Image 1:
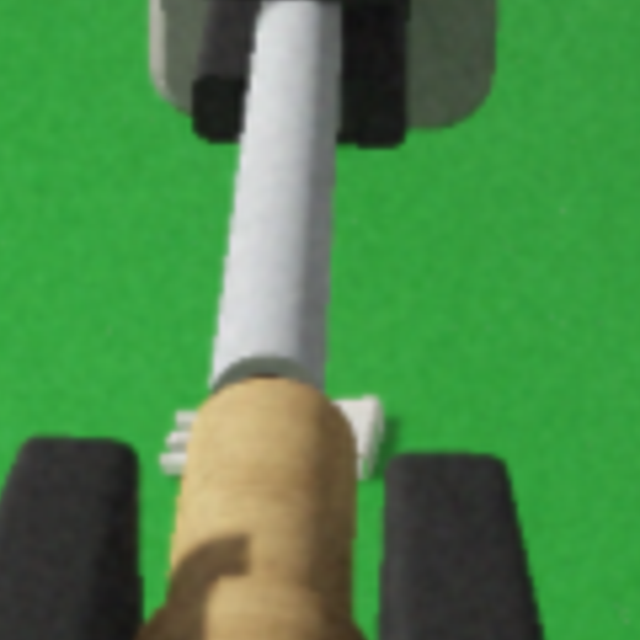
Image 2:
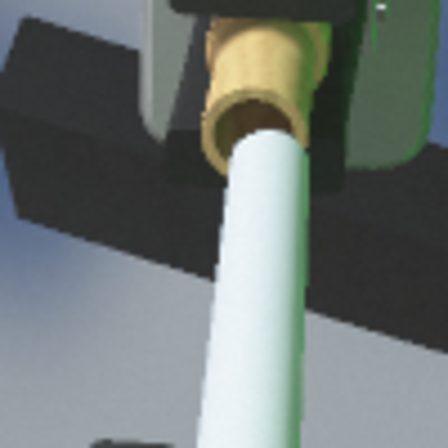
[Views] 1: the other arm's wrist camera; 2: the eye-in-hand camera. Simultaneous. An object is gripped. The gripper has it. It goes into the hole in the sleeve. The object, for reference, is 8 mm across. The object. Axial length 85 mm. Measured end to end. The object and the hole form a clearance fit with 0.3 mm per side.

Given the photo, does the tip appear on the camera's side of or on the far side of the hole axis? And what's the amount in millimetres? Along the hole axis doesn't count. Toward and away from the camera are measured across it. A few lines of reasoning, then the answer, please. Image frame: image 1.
Image 1: tip at (266,403), hole at (273,449)
Image 2: tip at (269,166), hole at (253,136)
Let g be the gap along the axis, d the offset away from image 1's camera, and s the offset to the right in image 1
s ≈ -0.7 mm
In image 1 it looks 3.1 mm out along the axis: 0.57 g - 0.82 d = 3.1
In image 2 it looks 2.0 mm across the axis (right is positive): 0.99 d + 0.17 s = 2.0
Solving: g = 8.5 mm, d = 2.1 mm
=> Far side, 2.1 mm
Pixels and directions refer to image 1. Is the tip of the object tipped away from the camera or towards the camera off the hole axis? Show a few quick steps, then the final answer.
Tip at (266,403)
50 mm back along its center line: (293,104)
If it were straight, that would be at (296,89)
The difference has a component of 14.5 px away from the camera
At about 10.21 px/mm, that's 14.5 / 10.21 = 1.4 mm
Its rear end leans asin(1.4 / 50) = 2° that way, so its tip points towards the camera
=> Towards
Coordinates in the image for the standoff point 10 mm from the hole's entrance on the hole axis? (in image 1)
(280,367)
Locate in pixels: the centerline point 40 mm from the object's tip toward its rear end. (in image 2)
(253,379)
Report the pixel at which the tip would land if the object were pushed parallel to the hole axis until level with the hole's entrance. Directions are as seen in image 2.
(274,130)
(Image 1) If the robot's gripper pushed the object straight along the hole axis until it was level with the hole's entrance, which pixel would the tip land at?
(259,476)
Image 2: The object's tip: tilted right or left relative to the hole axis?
Left
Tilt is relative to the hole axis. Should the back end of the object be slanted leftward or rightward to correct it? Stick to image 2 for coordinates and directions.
It should be slanted leftward.
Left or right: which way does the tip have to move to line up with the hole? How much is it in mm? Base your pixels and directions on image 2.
Left, 2.1 mm
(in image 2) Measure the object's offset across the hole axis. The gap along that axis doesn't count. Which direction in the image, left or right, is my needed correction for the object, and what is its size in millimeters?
Left, 2.1 mm
